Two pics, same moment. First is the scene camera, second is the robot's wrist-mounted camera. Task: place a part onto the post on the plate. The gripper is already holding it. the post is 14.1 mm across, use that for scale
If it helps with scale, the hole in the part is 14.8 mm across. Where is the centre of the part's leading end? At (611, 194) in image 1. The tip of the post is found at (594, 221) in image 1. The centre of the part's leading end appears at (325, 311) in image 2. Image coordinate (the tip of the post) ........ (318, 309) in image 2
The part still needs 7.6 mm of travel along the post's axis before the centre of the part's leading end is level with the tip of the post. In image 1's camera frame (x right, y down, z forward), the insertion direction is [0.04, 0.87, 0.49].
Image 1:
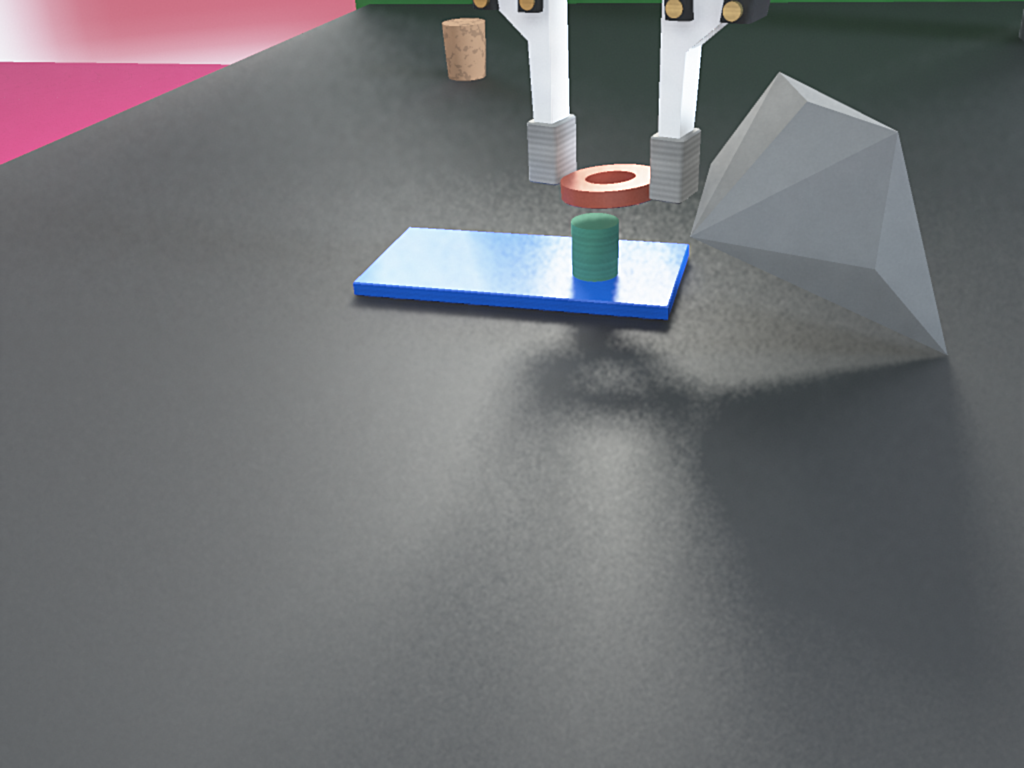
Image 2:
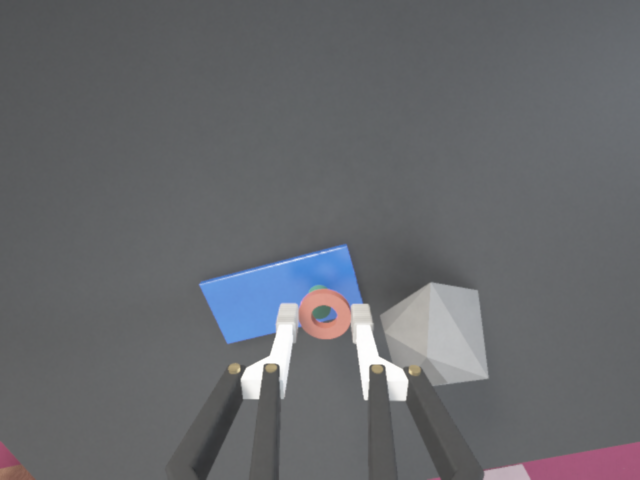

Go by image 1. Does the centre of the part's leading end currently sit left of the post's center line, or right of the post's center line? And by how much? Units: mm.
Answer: 5 mm right
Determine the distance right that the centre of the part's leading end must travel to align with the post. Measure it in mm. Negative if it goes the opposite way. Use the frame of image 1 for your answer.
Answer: -5
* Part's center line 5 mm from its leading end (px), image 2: (324, 316)
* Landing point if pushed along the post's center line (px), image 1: (611, 219)
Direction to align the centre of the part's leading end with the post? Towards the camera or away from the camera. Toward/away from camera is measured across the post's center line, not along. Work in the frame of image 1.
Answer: Towards
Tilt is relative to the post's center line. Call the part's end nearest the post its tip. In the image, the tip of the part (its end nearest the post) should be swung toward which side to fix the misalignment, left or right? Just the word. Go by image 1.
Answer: left
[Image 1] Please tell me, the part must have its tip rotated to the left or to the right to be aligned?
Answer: To the left.
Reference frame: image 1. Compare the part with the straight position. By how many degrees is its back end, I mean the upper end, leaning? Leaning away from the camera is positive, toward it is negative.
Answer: +3°
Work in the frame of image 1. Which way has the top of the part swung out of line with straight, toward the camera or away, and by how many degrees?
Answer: Away from the camera, 3°
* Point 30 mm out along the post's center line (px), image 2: (317, 342)
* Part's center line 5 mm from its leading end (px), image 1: (610, 177)
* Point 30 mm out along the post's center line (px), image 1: (594, 119)
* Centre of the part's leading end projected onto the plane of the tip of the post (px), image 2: (325, 304)
